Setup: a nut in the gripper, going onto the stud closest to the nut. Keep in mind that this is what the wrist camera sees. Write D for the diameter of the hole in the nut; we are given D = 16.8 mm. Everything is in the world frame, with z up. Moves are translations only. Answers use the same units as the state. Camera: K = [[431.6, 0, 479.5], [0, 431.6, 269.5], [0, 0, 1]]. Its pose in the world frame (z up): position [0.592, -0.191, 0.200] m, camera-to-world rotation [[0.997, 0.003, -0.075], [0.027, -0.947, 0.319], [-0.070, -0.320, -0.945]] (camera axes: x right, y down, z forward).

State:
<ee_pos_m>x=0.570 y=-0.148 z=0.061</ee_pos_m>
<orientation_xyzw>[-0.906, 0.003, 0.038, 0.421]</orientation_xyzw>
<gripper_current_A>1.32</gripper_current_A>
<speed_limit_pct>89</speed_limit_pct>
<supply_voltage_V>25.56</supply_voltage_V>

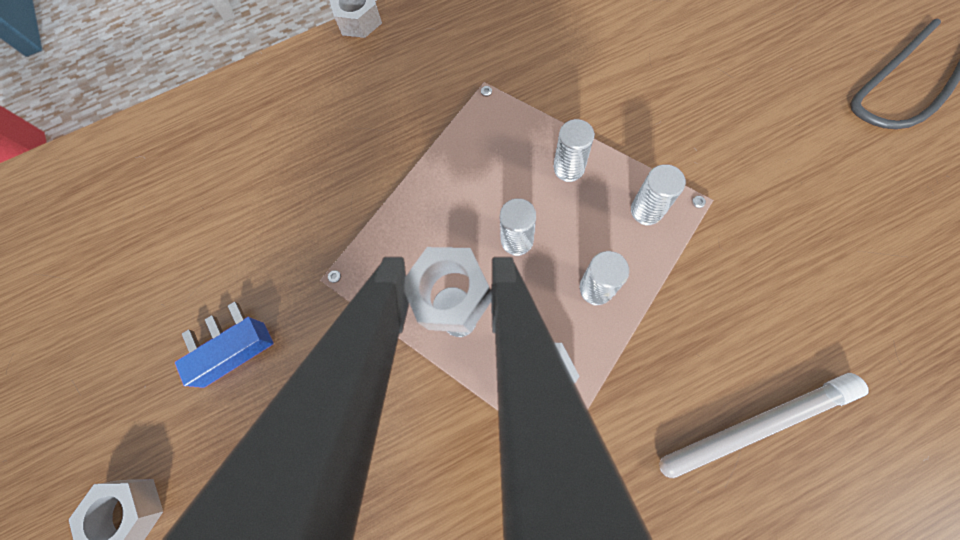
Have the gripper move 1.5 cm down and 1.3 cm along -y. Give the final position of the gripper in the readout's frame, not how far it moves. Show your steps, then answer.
Now at x=0.570 y=-0.148 z=0.061
Move by x=0.000 y=-0.013 z=-0.015
x: 0.570 + 0.000 = 0.570
y: -0.148 - 0.013 = -0.161
z: 0.061 - 0.015 = 0.046
Answer: x=0.570 y=-0.161 z=0.046
